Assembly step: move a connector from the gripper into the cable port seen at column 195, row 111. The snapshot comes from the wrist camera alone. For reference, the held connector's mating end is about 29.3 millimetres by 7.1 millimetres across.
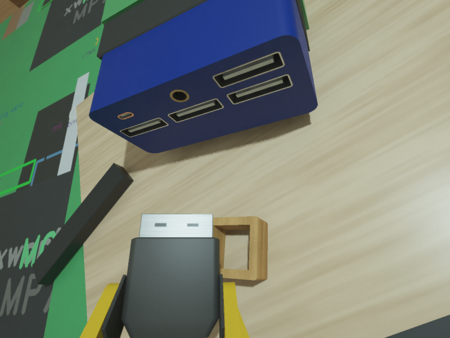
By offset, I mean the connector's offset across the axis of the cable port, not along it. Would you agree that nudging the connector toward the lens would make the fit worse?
Yes
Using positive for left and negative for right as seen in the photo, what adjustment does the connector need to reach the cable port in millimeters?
-5 mm
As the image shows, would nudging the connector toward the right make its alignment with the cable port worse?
No
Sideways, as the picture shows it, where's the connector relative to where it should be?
Too far left
